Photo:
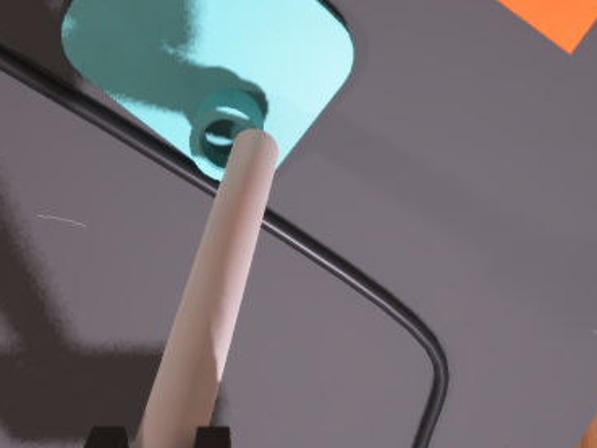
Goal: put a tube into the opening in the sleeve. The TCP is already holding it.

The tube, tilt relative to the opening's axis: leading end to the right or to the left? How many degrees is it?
4° right
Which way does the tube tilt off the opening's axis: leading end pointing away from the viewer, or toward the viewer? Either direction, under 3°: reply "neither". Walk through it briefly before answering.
Leading end at (256, 150)
50 mm back along its center line: (225, 254)
If it were straight, that would be at (245, 218)
The difference has a component of 42.5 px away from the viewer
At about 3.65 px/mm, that's 42.5 / 3.65 = 11.6 mm
Its tail end leans asin(11.6 / 50) = 13° that way, so its leading end points toward the viewer
=> Toward
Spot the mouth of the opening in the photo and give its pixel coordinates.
(225, 145)
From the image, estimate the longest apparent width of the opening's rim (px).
50
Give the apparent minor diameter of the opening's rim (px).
46
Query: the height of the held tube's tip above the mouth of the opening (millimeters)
1.8
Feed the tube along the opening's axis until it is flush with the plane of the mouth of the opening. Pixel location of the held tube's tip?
(256, 148)
